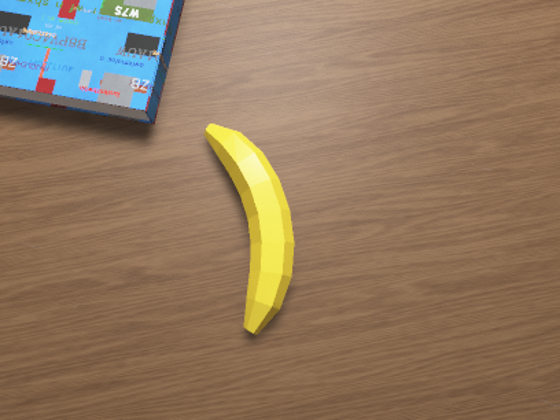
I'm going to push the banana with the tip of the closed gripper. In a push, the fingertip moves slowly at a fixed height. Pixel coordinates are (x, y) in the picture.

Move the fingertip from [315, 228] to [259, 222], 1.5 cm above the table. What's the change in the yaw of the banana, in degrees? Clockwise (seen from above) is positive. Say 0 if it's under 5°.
13
